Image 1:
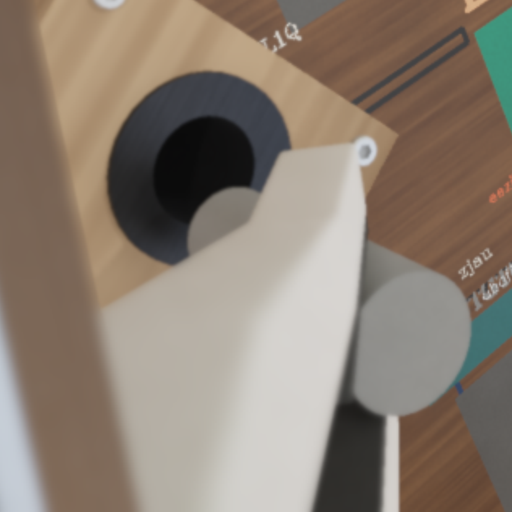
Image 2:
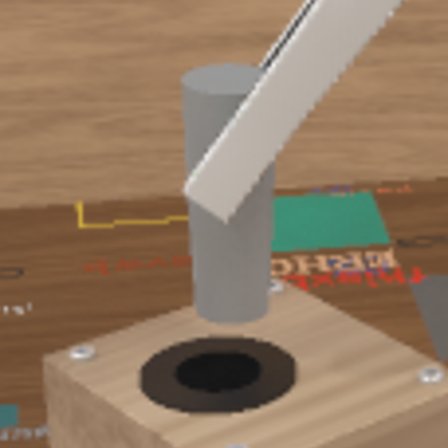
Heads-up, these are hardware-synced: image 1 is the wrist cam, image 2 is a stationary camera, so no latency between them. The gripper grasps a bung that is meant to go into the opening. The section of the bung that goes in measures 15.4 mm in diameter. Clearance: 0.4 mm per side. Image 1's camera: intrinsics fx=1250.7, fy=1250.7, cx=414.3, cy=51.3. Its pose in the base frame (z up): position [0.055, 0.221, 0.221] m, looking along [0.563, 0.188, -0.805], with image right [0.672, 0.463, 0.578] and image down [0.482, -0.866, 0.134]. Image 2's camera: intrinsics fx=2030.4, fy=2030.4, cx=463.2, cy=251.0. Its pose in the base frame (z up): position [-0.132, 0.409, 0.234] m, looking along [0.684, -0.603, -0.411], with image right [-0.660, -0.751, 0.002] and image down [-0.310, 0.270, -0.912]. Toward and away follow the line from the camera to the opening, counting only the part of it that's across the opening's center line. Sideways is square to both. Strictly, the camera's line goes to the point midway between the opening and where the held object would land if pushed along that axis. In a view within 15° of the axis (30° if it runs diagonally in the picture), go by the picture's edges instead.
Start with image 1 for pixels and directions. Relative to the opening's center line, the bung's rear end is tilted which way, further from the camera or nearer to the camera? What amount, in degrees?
nearer, 1 degree

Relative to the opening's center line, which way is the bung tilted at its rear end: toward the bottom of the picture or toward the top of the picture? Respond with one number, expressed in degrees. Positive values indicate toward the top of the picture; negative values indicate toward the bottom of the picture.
-1

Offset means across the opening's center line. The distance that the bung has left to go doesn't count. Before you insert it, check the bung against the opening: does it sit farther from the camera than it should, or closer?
Farther

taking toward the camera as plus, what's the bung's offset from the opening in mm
-3.3 mm

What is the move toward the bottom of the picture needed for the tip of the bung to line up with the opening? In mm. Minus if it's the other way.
-6.2

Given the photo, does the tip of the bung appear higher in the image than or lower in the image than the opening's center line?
lower
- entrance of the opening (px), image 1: x=205, y=170
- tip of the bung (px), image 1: x=233, y=234
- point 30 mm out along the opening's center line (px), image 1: x=312, y=221
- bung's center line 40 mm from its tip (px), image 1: x=389, y=330
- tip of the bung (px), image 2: x=232, y=308
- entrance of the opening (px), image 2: x=218, y=371
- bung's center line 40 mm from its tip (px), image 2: x=229, y=102
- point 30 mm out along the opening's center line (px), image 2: x=210, y=219
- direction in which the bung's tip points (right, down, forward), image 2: [-0.03, 0.91, 0.41]
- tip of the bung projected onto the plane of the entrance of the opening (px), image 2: x=234, y=354
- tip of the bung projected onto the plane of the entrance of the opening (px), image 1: x=202, y=218
